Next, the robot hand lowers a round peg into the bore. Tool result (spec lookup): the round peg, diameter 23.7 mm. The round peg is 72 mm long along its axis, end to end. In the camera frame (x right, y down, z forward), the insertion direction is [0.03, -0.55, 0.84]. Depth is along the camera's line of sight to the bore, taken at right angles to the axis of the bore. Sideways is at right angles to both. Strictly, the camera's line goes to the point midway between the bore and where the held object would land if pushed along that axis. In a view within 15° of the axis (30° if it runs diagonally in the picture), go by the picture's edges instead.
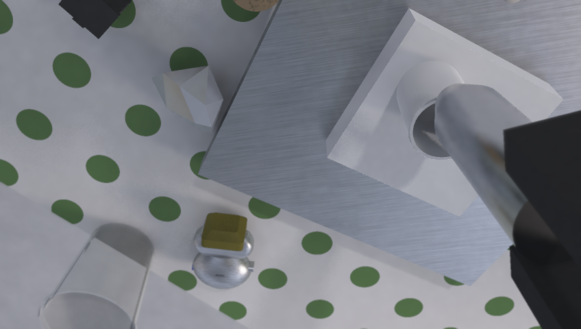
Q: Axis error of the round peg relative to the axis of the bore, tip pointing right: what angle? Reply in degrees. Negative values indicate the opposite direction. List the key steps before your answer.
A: Tip at [455, 103]
30 mm back along its center line: [490, 141]
If it were straight, that would be at [479, 148]
The difference has a component of 12.9 px right
At about 3.55 px/mm, that's 12.9 / 3.55 = 3.6 mm
Its tail end leans asin(3.6 / 30) = 7° that way, so its tip points left
Answer: -7

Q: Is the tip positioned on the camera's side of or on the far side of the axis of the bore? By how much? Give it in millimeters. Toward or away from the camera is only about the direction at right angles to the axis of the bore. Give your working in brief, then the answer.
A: Tip at [455, 103], bore at [446, 129]
Gap along the axis ≈ 5.8 mm
Pushed straight in, it lands at [451, 95]
Its miss has a component of 28.1 px towards the camera
Scale that way ≈ 2.34 px/mm
Offset = 28.1 / 2.34 = 12.0 mm
Answer: Camera's side, 12.0 mm

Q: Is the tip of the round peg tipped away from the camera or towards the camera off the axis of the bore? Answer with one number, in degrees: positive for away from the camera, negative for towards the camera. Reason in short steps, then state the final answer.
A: Tip at [455, 103]
30 mm back along its center line: [490, 141]
If it were straight, that would be at [479, 148]
The difference has a component of 1.5 px towards the camera
At about 2.74 px/mm, that's 1.5 / 2.74 = 0.5 mm
Its tail end leans asin(0.5 / 30) = 1° that way, so its tip points away from the camera
Answer: 1
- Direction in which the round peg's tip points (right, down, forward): [-0.06, -0.48, 0.87]
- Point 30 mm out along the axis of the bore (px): [466, 174]
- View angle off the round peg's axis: 30°
